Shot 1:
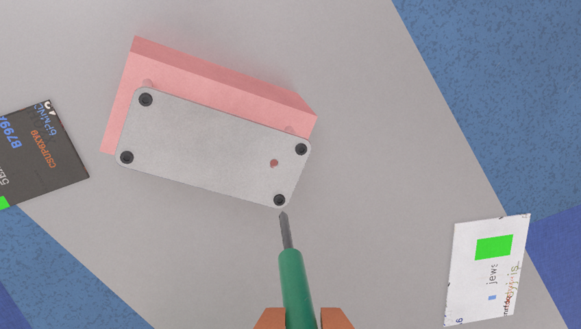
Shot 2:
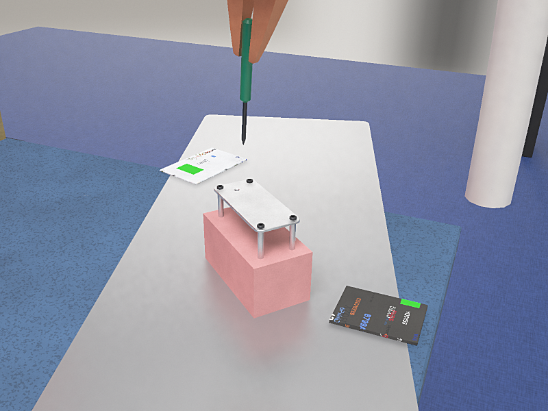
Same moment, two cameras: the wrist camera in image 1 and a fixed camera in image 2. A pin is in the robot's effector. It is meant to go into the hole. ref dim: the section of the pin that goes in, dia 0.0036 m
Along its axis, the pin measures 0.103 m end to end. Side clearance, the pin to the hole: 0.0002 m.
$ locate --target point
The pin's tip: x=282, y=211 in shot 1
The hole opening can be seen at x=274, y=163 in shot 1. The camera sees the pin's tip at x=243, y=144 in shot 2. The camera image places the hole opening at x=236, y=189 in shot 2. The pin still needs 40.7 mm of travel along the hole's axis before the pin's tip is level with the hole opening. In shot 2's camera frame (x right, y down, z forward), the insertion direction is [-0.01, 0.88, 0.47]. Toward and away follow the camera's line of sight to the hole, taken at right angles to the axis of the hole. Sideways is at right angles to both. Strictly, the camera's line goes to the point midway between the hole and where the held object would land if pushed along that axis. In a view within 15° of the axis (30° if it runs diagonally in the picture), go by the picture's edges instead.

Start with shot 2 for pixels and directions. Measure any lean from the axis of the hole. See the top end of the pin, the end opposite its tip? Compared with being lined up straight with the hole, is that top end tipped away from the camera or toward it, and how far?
Toward the camera, 9 degrees.
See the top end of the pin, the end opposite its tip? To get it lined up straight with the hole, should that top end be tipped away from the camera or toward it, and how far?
Away from the camera, 9 degrees.
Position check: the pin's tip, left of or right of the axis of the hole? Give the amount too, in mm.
Right, 6.0 mm
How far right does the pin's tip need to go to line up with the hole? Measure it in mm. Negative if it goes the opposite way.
-6.0
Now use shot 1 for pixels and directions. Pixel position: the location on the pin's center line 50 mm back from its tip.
x=292, y=272
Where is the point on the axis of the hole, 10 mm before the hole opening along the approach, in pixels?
x=278, y=171
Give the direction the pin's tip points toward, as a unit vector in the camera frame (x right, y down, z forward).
[-0.08, -0.31, 0.95]
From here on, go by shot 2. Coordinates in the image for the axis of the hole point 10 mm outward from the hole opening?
x=236, y=179
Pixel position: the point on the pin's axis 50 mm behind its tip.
x=245, y=88
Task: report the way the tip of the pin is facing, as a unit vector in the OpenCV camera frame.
[-0.07, 0.80, 0.60]
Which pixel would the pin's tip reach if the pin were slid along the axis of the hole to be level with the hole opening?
x=243, y=189
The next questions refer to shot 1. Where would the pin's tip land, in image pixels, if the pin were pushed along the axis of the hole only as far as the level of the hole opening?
x=265, y=172
